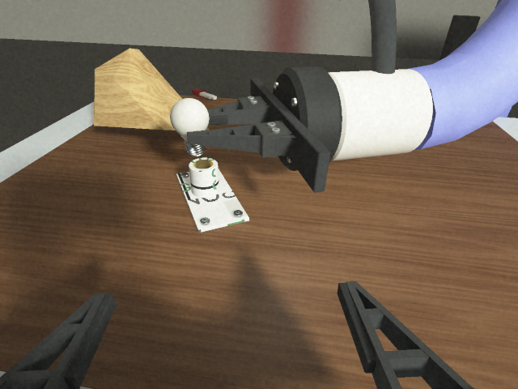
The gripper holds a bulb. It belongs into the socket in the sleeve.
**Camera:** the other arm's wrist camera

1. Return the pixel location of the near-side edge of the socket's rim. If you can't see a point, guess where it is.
(203,168)
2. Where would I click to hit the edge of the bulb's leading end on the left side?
(187,151)
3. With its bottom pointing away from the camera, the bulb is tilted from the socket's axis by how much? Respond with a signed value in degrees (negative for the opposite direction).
17.0
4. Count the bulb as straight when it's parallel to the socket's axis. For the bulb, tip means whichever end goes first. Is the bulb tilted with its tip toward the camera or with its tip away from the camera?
It's tilted 17.0° with its tip away from the camera.
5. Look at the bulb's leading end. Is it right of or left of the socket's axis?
left
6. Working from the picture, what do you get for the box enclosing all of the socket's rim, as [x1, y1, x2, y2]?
[193, 159, 213, 168]
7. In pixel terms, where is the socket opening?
(203,164)
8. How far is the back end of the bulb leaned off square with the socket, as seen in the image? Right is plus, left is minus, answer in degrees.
-4.0°
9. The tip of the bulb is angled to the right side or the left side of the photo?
It is angled to the right side.
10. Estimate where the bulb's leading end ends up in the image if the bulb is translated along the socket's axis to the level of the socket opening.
(197,164)
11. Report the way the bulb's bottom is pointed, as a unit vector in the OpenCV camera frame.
[-0.01, 0.63, 0.78]
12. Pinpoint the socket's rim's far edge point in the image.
(202,159)
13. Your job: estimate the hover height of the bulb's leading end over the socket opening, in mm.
10.2
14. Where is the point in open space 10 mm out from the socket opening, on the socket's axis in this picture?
(202,150)
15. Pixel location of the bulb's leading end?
(196,150)
